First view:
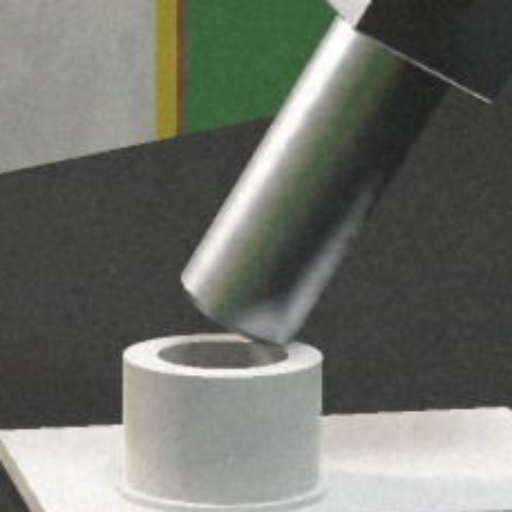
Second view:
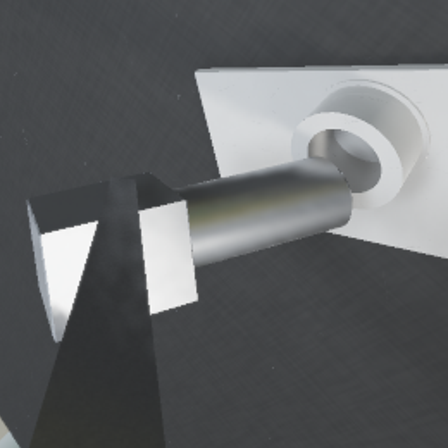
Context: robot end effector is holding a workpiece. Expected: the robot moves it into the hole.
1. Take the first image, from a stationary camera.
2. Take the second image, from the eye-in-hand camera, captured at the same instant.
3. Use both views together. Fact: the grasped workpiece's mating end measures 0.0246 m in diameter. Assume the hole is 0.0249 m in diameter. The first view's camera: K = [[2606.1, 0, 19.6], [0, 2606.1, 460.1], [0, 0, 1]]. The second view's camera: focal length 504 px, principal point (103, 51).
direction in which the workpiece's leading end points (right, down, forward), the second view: [0.96, -0.15, 0.25]
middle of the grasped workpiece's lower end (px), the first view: (231, 316)
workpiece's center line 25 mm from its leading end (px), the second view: (268, 205)
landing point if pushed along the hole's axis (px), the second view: (336, 182)
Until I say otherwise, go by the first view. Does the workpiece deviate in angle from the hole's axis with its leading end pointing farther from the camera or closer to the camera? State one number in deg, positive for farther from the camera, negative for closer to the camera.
4
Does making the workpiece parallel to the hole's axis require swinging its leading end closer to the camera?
yes
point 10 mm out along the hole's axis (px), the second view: (331, 175)
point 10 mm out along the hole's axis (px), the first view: (223, 302)
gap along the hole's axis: 5.4 mm
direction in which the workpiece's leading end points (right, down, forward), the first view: [-0.48, 0.82, 0.32]
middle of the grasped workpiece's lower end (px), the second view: (330, 190)
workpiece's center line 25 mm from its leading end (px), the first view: (299, 205)
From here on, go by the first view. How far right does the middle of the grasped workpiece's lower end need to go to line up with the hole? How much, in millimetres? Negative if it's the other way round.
-1.6
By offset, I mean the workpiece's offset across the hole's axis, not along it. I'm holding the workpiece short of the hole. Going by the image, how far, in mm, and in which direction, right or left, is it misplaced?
1.6 mm, right
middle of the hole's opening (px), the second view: (342, 161)
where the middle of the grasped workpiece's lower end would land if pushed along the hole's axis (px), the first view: (231, 344)
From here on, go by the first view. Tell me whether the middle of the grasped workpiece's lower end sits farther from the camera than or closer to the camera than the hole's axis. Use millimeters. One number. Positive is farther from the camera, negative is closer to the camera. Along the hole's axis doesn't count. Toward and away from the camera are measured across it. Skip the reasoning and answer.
9.5
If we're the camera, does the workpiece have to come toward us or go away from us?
toward us
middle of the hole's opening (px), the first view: (222, 354)
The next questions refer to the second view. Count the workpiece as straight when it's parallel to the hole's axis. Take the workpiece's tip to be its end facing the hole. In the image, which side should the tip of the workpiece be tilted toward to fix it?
Left
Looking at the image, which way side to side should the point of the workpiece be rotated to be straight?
Left
